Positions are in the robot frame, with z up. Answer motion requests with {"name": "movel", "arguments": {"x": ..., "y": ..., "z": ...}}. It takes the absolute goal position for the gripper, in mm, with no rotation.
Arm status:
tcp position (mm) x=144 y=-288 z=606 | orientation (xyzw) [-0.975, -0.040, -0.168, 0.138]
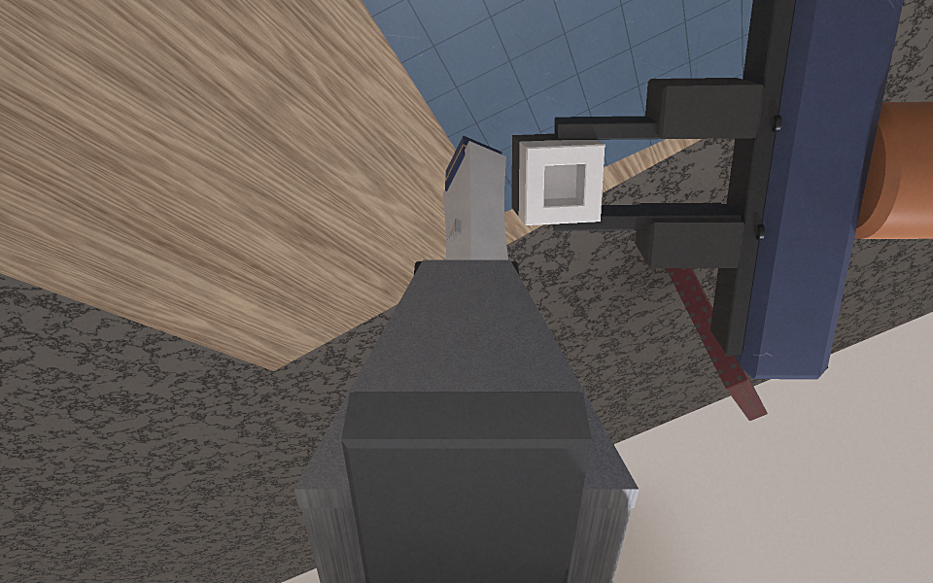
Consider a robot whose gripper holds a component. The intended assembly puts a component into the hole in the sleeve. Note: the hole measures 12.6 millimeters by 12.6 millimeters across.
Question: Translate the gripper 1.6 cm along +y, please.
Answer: {"name": "movel", "arguments": {"x": 144, "y": -272, "z": 606}}
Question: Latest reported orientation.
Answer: [-0.975, -0.040, -0.168, 0.138]
